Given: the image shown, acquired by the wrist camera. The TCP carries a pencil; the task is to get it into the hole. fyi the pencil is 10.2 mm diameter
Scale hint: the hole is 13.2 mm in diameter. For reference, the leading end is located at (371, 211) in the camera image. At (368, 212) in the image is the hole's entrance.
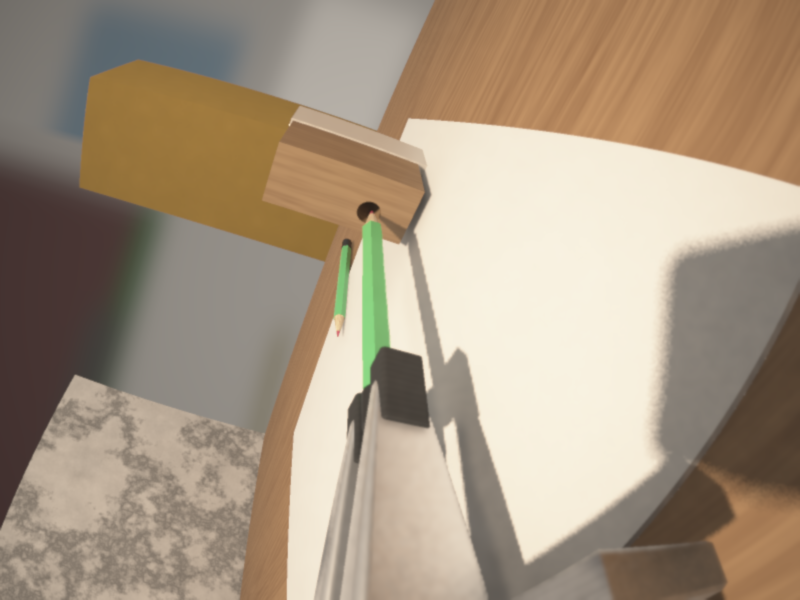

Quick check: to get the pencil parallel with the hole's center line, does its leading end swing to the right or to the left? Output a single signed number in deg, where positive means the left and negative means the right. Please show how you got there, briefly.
Leading end at (371, 211)
50 mm back along its center line: (373, 256)
If it were straight, that would be at (371, 262)
The difference has a component of 2.1 px to the right
At about 2.29 px/mm, that's 2.1 / 2.29 = 0.9 mm
Its back end leans asin(0.9 / 50) = 1° that way, so its leading end points to the left
Final answer: -1
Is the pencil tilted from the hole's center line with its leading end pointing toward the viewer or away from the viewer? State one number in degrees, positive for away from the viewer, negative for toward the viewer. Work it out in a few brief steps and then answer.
If it were straight, the pencil would be seen about 26° from end-on
It's seen about 23° from end-on
Its back end leans 26 - 23 = 3° toward the viewer, so its leading end points away from the viewer
Final answer: 3
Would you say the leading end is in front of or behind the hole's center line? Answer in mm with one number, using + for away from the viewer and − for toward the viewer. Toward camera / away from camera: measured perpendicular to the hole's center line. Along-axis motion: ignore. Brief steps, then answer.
Leading end at (371, 211), hole at (368, 212)
Gap along the axis ≈ 1.4 mm
Pushed straight in, it lands at (371, 210)
Its miss has a component of 1.8 px toward the viewer
Scale that way ≈ 1.67 px/mm
Offset = 1.8 / 1.67 = 1.1 mm
Final answer: -1.1
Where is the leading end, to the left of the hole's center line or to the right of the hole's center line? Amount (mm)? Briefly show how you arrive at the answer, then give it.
Leading end at (371, 211), hole at (368, 212)
Gap along the axis ≈ 1.4 mm
Pushed straight in, it lands at (371, 210)
Its miss has a component of 3.0 px to the right
Scale that way ≈ 1.87 px/mm
Offset = 3.0 / 1.87 = 1.6 mm
Final answer: 1.6 mm right
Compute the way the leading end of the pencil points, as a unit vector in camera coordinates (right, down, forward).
[-0.07, -0.56, 0.83]
